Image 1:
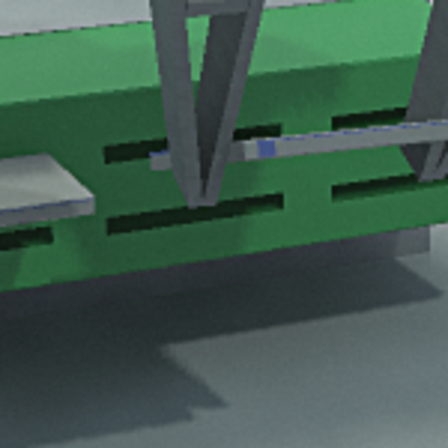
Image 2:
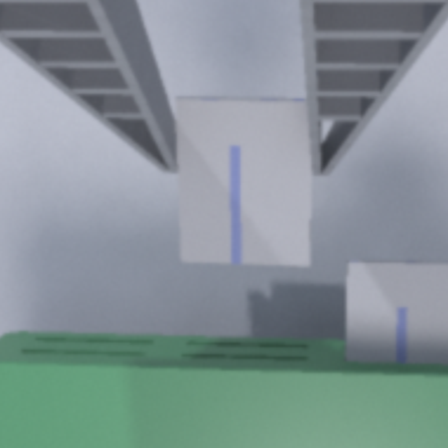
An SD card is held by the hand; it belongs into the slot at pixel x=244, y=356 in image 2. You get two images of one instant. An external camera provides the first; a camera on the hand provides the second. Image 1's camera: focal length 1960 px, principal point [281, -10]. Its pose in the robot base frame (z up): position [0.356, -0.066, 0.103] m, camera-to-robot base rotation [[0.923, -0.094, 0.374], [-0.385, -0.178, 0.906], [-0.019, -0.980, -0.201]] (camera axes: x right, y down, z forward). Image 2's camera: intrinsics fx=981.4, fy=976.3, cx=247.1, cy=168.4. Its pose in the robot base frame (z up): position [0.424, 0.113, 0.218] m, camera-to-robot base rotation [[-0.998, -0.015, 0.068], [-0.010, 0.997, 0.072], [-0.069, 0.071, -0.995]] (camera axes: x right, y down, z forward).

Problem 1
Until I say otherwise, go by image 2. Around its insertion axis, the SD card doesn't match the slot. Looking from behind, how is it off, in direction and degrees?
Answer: Clockwise by 1.6°
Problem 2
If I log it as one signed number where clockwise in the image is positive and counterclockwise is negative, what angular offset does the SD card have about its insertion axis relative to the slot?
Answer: 1.6°
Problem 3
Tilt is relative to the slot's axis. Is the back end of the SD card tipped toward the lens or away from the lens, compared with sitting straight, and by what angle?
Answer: Toward the lens, 17.0°
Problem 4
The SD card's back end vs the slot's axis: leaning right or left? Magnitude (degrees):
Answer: 1.1 deg left
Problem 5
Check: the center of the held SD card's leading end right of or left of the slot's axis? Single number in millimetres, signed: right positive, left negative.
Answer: 0
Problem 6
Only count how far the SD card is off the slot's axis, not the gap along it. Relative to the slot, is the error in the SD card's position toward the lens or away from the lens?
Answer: Toward the lens
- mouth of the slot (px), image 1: [194, 143]
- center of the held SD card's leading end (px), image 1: [246, 152]
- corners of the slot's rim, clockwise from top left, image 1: [103, 145], [281, 122], [282, 140], [104, 164]
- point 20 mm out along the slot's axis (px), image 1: [252, 185]
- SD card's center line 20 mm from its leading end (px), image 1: [309, 144]
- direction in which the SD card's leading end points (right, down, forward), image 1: [-0.36, 0.12, 0.93]
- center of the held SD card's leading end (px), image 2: [245, 262]
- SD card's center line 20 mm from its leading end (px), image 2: [244, 162]
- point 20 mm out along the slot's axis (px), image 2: [245, 254]
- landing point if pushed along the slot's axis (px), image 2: [244, 362]
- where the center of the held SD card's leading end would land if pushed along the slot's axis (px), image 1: [191, 114]
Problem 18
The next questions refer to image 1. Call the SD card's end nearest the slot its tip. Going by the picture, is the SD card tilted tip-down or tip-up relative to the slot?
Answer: tip-down
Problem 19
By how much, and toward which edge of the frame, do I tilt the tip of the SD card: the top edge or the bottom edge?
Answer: 17.1° toward the top edge
